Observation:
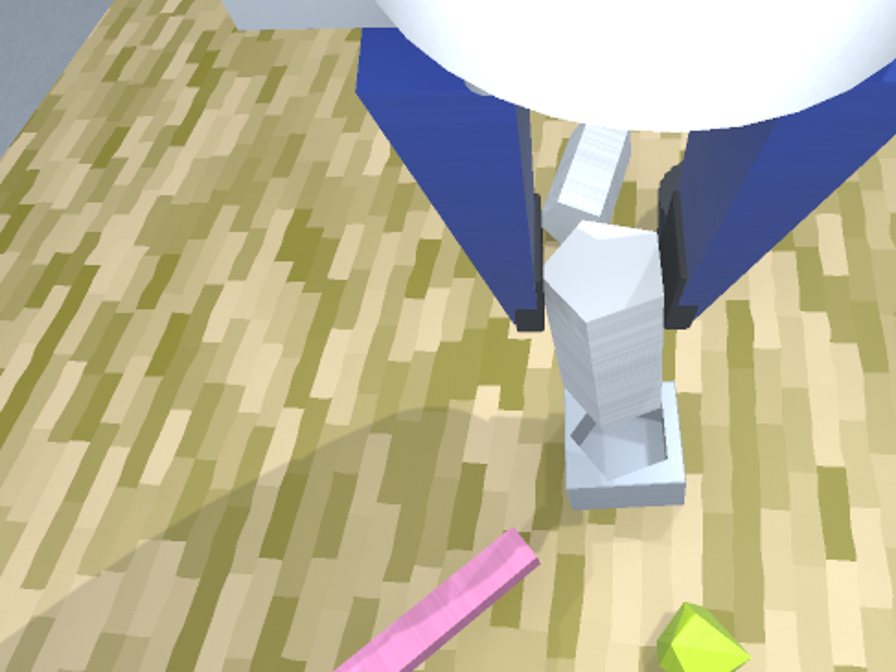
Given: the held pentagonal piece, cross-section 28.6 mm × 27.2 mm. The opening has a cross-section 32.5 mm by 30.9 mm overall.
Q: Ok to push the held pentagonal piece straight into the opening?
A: Yes. It's lined up and straight, so push it straight in.

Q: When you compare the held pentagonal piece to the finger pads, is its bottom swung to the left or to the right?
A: right

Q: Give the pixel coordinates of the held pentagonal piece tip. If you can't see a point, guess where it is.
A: (615, 382)

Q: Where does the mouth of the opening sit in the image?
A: (622, 432)

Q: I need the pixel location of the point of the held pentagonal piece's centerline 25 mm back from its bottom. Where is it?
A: (611, 335)

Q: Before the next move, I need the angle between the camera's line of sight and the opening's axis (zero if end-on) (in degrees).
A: 25

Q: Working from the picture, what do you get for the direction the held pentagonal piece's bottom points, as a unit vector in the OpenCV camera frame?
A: [0.11, 0.53, 0.84]

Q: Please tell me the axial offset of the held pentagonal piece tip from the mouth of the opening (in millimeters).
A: 34.3

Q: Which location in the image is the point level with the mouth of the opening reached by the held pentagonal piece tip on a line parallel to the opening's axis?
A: (620, 432)
